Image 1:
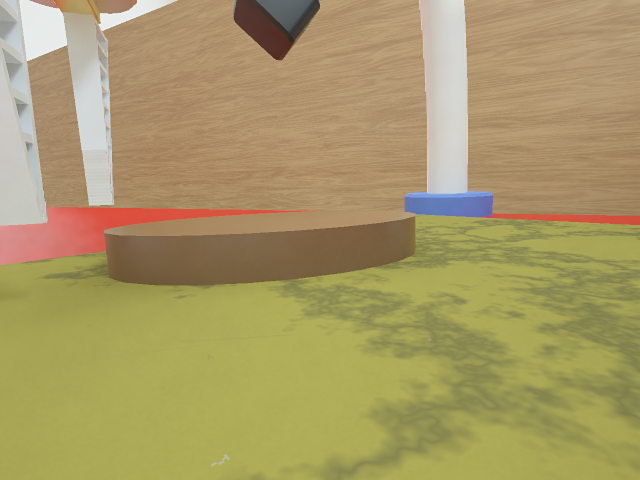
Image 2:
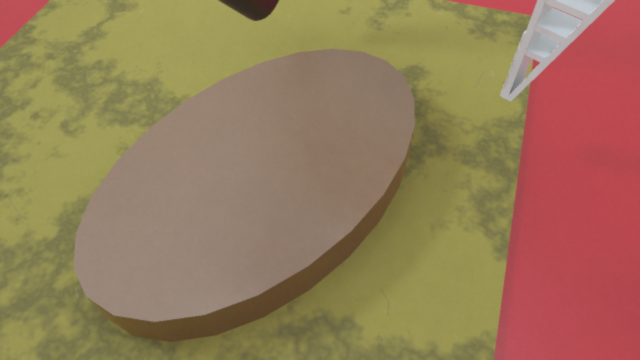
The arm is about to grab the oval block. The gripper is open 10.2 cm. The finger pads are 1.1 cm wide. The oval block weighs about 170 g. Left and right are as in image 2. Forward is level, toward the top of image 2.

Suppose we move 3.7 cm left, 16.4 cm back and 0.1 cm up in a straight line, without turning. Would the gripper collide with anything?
No.
